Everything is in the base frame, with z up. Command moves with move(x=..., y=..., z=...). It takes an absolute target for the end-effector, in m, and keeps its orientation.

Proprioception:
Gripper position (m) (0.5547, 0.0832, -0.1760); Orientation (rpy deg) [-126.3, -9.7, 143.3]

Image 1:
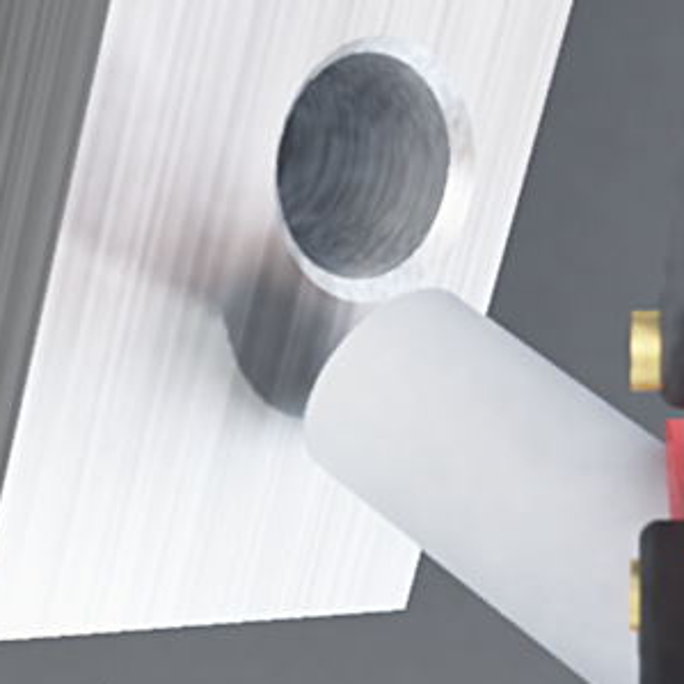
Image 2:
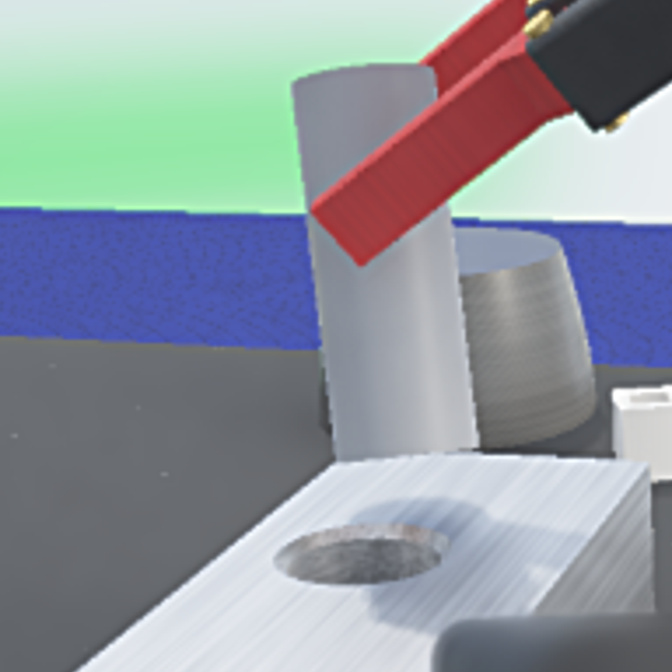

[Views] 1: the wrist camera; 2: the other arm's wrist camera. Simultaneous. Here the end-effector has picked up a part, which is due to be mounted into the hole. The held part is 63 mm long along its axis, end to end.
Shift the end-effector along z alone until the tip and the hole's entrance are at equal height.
move(x=0.5547, y=0.0832, z=-0.1856)
